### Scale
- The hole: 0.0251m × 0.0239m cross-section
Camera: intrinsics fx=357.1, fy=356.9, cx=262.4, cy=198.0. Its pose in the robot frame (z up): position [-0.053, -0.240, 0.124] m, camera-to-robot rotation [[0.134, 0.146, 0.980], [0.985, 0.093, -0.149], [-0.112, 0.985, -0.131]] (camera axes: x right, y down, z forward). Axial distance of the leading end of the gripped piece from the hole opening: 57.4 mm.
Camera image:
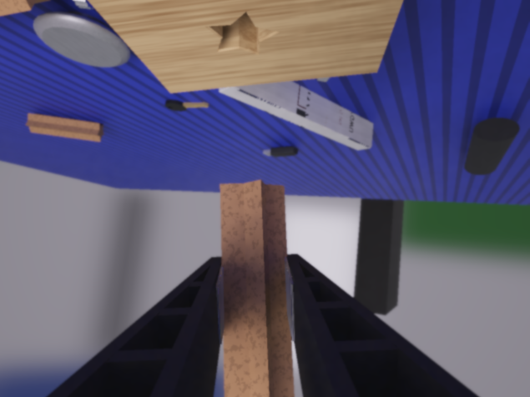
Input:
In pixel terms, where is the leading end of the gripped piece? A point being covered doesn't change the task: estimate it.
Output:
(250, 186)

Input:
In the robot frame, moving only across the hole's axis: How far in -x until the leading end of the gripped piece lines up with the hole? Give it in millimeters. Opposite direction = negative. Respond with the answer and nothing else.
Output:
0

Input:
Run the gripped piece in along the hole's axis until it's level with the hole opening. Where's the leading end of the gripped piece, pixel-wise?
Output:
(244, 36)

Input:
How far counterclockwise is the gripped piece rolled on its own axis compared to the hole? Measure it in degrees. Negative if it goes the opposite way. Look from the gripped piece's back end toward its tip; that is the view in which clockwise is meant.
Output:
-8

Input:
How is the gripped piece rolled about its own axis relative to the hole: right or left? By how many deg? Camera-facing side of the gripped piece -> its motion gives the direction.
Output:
Right, 8 degrees

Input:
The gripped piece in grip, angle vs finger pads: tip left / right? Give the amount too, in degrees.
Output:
0 degrees

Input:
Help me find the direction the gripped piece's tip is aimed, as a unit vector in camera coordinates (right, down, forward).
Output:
[-0.04, -0.99, 0.15]

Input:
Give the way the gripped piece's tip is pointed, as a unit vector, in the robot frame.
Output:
[0.00, -0.15, -0.99]

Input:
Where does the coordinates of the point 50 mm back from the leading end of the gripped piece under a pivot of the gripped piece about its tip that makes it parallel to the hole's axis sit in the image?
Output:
(255, 335)

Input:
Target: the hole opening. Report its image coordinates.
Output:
(241, 36)

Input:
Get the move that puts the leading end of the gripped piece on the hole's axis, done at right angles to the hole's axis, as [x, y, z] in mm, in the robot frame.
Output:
[-0.2, -1.2, 0.2]

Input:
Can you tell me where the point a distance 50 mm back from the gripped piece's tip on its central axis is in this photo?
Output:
(255, 335)
